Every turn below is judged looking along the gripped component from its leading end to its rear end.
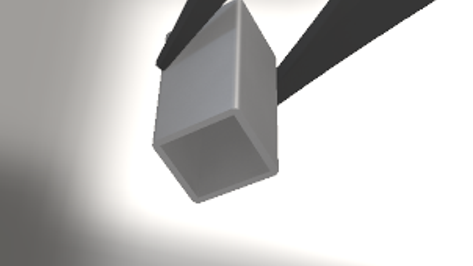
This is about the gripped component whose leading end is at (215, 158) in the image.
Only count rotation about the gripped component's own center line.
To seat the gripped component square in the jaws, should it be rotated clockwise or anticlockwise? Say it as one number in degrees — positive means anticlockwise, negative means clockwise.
+15

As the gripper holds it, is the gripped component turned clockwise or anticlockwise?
clockwise
